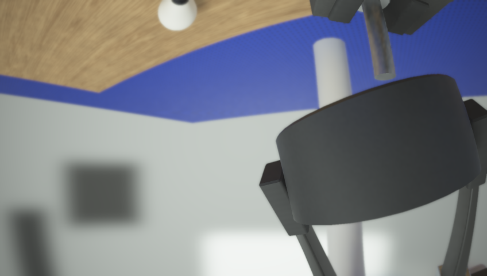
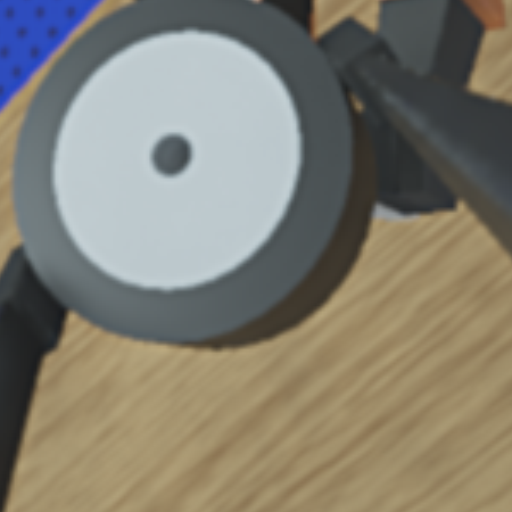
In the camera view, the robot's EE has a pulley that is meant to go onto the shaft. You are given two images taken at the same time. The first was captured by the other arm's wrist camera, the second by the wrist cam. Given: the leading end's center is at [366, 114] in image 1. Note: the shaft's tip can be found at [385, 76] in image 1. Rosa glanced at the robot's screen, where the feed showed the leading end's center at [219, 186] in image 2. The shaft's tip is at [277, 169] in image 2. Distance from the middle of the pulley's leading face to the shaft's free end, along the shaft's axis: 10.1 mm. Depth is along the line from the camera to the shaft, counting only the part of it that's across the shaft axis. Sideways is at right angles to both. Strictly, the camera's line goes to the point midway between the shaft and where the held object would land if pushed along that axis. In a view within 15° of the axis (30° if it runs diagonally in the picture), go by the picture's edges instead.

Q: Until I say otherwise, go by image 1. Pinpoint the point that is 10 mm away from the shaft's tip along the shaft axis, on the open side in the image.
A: [389, 113]
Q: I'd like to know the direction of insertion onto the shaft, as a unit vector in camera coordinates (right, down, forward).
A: [0.01, -1.00, 0.09]
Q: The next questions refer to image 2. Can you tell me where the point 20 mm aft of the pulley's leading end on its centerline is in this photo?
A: [173, 156]
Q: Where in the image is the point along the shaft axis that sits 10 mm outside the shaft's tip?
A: [248, 164]
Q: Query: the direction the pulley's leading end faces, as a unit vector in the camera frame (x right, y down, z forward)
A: [0.33, 0.31, 0.89]
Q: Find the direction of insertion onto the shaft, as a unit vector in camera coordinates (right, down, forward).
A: [0.53, 0.15, 0.84]
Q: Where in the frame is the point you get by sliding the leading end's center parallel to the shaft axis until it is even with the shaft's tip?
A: [250, 189]
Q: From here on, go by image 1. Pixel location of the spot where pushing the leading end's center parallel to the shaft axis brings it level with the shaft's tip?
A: [363, 77]
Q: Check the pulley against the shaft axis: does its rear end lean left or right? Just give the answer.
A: right
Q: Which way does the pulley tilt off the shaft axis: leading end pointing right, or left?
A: left
